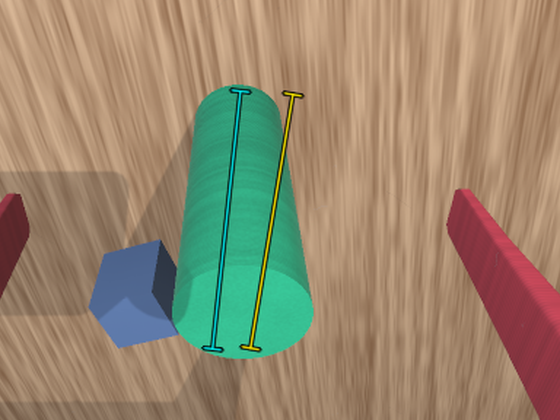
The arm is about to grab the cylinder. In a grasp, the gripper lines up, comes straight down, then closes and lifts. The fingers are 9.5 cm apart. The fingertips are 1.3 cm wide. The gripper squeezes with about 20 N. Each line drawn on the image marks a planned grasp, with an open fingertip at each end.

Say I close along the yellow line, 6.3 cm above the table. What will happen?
It's held firmly, and lifts cleanly.
